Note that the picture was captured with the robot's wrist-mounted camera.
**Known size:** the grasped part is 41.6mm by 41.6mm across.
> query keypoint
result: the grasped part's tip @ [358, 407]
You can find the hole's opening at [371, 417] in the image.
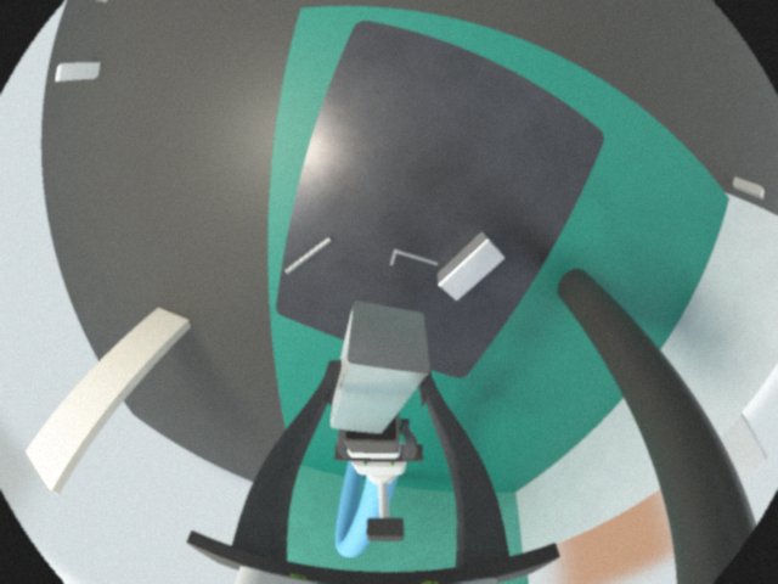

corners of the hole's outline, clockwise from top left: [349, 395], [395, 396], [396, 440], [345, 439]
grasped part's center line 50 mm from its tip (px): [370, 379]
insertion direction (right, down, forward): [0.01, 0.74, 0.67]
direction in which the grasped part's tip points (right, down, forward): [-0.26, 0.71, 0.65]
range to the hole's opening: 24.1 cm
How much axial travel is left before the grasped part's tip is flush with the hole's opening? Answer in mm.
Hard to tell at this size: probably 0 to 22 mm. A closer look would settle it.
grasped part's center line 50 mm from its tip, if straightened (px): [349, 377]
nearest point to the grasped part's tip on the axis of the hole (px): [370, 410]
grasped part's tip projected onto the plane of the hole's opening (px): [360, 414]
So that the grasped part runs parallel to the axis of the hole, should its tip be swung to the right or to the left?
right
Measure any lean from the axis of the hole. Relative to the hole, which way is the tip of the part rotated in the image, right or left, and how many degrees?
Left, 15 degrees
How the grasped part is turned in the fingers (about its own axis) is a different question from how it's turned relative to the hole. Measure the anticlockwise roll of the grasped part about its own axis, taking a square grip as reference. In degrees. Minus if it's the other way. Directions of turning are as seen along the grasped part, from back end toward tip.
0
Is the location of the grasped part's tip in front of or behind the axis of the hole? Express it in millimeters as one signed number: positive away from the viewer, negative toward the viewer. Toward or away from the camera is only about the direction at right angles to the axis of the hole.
4.7
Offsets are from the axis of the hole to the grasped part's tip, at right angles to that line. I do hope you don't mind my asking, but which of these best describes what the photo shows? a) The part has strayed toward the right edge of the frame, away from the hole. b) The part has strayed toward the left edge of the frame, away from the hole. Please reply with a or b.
b
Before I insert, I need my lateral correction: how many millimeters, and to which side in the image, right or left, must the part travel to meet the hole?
9.2 mm, right
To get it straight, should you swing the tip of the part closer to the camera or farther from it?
closer
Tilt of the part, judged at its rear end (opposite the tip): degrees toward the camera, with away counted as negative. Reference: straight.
5°
